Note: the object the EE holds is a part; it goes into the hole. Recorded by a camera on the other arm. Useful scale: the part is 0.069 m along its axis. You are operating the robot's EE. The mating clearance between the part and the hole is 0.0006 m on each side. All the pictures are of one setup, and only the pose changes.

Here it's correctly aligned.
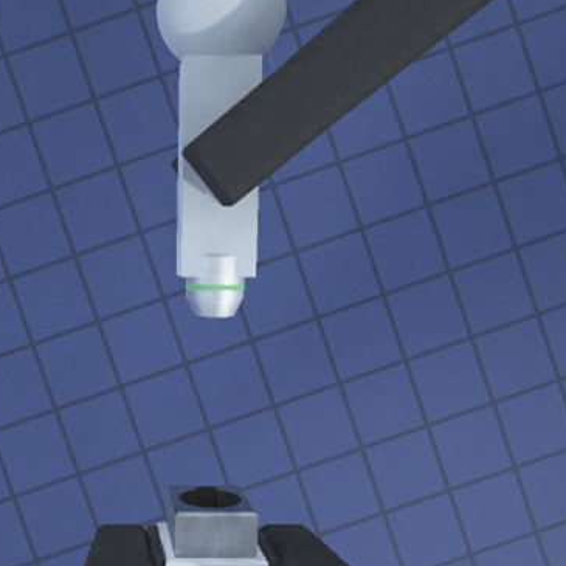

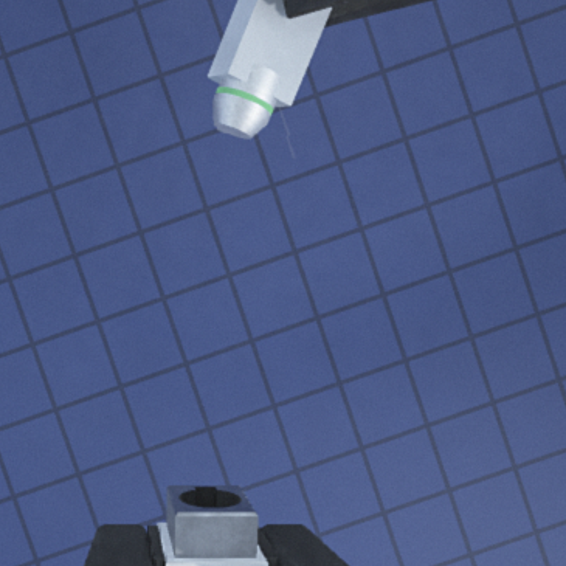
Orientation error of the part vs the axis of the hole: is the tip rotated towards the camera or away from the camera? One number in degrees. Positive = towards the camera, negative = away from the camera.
4
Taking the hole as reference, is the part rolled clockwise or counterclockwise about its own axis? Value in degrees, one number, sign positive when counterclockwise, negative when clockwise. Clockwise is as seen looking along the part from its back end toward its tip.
18
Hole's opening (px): (210, 498)
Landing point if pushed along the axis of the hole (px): (223, 498)

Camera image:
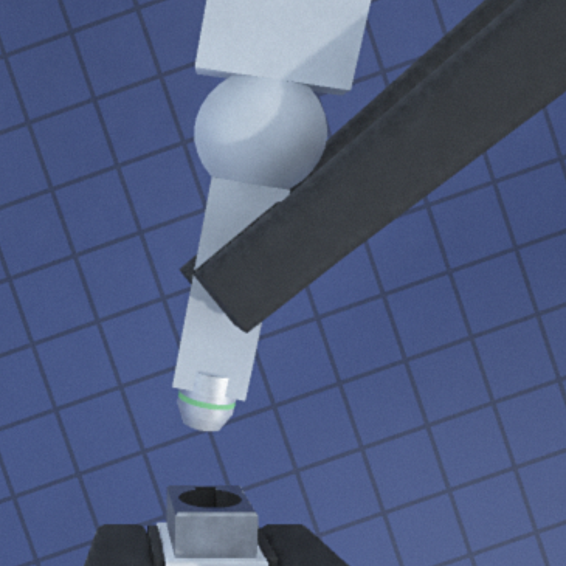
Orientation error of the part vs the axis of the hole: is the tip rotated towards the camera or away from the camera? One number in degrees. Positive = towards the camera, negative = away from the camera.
-5
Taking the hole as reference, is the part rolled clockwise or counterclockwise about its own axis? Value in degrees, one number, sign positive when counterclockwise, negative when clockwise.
-8
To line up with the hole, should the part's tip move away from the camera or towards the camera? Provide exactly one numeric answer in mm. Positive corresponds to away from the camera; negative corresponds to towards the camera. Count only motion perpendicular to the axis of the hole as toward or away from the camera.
0.3
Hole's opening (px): (210, 498)
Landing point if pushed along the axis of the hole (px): (200, 498)

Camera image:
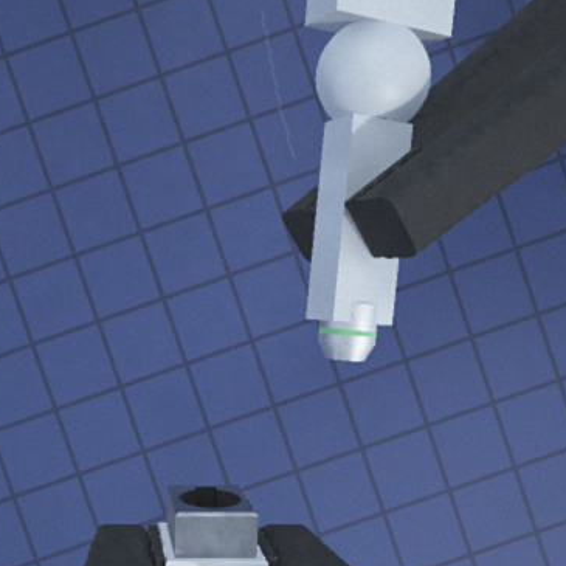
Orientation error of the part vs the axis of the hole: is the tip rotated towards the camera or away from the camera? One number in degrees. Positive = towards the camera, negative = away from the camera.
5
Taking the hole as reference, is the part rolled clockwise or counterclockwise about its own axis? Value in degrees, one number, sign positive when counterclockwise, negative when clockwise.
19
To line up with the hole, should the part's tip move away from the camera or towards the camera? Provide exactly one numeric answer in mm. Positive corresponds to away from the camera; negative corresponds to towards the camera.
-9.6
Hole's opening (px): (210, 498)
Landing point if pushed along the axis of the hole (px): (338, 489)

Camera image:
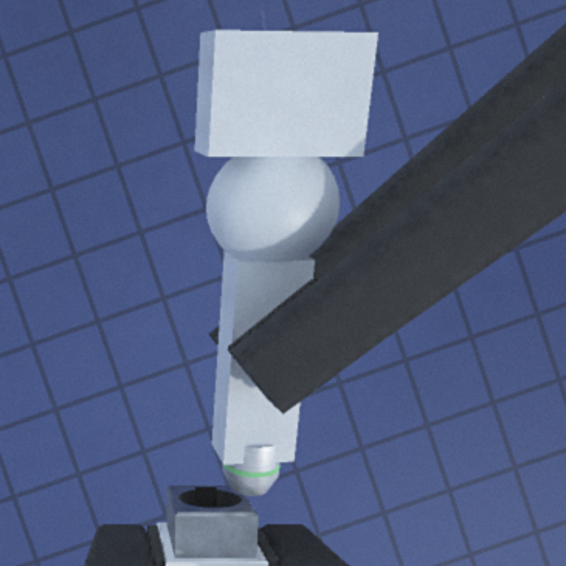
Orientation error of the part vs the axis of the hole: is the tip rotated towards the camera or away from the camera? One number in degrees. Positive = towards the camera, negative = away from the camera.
-11
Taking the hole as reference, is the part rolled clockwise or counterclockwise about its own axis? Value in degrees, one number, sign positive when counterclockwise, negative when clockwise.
7
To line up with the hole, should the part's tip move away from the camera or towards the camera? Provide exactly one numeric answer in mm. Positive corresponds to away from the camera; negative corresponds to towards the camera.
-1.2
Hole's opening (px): (210, 498)
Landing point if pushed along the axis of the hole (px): (248, 498)
